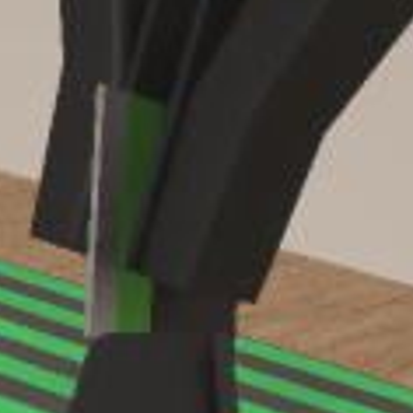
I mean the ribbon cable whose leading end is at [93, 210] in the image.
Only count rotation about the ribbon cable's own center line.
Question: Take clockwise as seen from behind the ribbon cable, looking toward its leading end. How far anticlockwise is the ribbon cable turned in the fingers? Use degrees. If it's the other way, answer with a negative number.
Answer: -16.3

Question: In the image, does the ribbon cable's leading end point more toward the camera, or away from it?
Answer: Toward

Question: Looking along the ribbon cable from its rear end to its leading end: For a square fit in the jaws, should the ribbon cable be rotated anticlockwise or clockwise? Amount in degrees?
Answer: 16.3° anticlockwise
